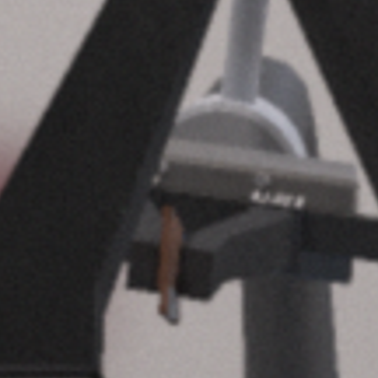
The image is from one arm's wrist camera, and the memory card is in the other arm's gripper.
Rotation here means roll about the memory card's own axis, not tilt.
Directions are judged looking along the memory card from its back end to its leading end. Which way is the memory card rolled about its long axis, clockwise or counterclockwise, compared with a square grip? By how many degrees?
Clockwise, 6°
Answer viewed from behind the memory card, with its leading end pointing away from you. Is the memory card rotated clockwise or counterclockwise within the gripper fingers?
Clockwise
